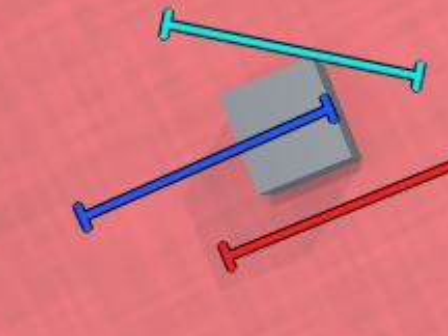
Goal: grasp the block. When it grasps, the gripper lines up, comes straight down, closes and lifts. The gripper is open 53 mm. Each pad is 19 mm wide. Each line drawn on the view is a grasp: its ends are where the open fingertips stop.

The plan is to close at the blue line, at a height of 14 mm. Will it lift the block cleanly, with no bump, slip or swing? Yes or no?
No
